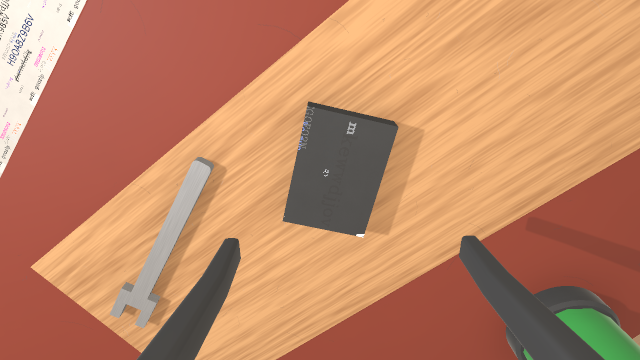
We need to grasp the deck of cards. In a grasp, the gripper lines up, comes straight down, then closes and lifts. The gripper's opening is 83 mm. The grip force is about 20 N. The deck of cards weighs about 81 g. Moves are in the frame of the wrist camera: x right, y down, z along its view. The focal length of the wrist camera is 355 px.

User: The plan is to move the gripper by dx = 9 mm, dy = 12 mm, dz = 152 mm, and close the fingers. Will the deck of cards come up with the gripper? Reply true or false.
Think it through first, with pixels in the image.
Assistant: Open fingertips: [293, 227] and [396, 226]
Their height above the table: 4 mm
Way in: clear.
The fingers overlap it by 14 mm from their tips.
They meet a corner or a slope.
That's too steep for friction to hold.
Answer: false

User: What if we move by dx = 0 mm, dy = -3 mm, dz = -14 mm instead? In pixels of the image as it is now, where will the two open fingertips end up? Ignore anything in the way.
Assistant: [230, 247] and [476, 244]

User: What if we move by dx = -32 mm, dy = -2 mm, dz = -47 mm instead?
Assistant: [66, 279] and [404, 276]

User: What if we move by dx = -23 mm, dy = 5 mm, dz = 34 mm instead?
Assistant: [207, 247] and [382, 245]

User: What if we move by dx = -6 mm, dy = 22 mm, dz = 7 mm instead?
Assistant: [229, 301] and [438, 299]

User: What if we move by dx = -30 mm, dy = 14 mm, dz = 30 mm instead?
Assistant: [188, 267] and [368, 265]

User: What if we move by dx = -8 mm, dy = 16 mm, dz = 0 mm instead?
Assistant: [220, 291] and [440, 289]

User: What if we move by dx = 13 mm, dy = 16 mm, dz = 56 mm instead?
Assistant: [287, 258] and [442, 256]

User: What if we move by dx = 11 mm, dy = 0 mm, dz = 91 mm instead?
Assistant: [290, 221] and [421, 220]
